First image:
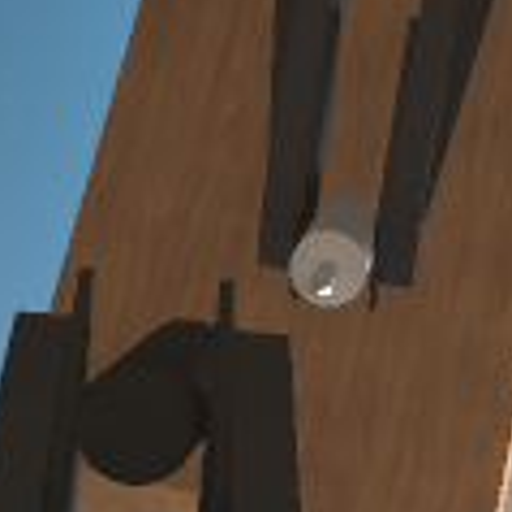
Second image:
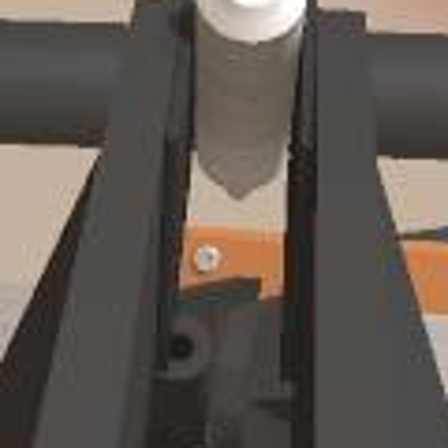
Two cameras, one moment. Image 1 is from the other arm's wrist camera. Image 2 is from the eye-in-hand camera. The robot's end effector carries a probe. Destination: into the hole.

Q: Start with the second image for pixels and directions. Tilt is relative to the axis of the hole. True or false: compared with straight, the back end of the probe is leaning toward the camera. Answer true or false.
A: true

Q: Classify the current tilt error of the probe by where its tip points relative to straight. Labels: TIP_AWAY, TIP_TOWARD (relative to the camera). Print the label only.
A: TIP_AWAY

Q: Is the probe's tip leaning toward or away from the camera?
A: It's leaning away from the camera.

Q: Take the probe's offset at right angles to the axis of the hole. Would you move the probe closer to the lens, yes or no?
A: No

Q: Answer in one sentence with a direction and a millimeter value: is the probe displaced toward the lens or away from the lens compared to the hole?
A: It is displaced 0.8 mm toward the lens.

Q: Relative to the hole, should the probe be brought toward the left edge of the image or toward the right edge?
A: It should be brought toward the left edge.

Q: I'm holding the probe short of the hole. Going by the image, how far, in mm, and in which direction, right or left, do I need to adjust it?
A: 5.2 mm, left
